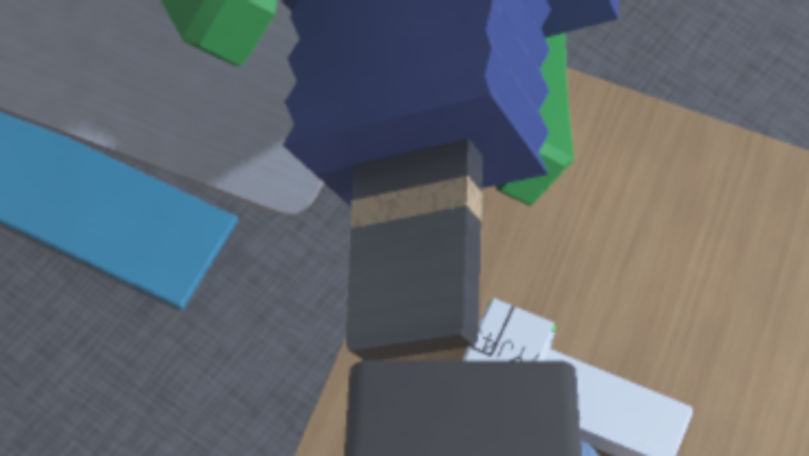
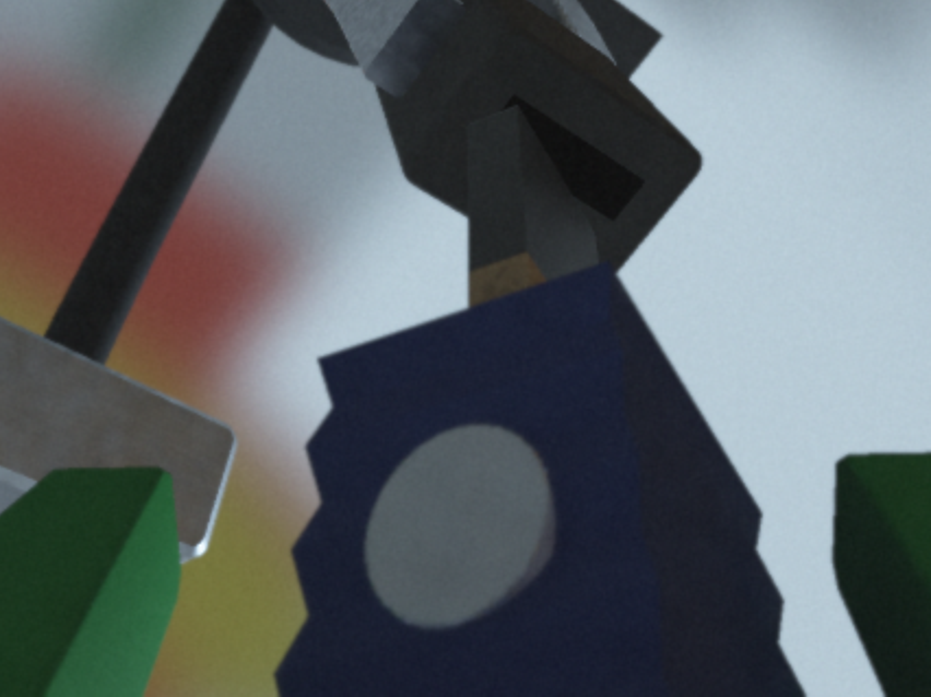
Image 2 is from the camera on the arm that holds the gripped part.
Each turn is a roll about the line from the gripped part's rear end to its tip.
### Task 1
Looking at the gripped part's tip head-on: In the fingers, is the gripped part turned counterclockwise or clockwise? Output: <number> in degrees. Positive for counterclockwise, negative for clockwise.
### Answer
-24

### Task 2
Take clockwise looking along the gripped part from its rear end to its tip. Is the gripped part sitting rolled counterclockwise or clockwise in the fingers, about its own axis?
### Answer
Counterclockwise

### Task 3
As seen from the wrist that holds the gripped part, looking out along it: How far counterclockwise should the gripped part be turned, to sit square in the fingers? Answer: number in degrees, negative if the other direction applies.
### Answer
-24

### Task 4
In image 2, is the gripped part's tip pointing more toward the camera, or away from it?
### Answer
Away
